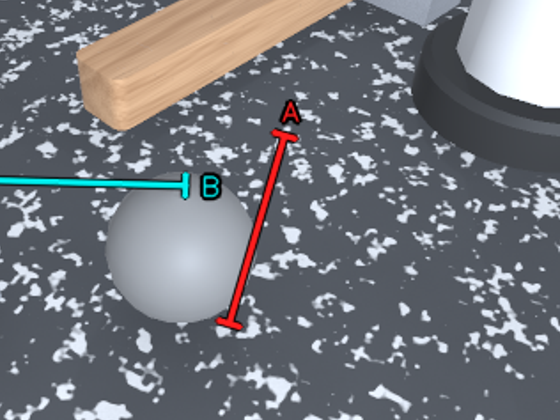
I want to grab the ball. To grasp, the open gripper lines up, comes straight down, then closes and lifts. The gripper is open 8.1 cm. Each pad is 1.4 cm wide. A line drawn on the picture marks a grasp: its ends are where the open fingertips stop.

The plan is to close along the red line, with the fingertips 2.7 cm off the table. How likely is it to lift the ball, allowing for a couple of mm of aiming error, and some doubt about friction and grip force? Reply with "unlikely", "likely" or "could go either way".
unlikely
